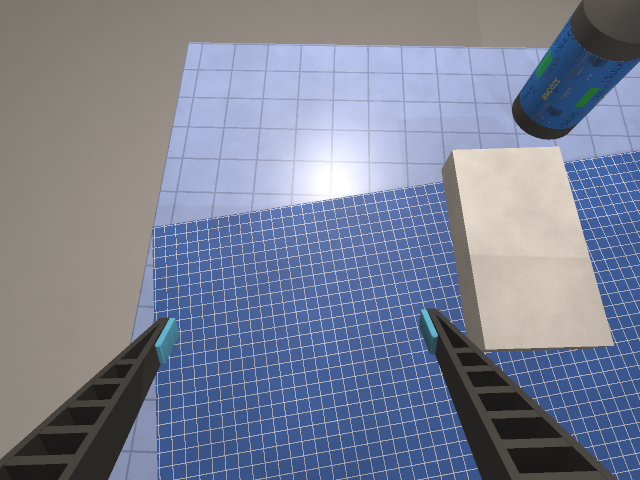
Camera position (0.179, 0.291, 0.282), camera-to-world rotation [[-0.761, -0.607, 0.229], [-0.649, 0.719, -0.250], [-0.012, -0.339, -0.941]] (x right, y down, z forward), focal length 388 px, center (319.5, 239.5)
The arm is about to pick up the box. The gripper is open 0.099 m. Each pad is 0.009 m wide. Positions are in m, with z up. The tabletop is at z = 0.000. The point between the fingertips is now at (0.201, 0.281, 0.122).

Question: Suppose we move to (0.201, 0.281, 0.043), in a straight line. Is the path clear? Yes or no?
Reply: Yes
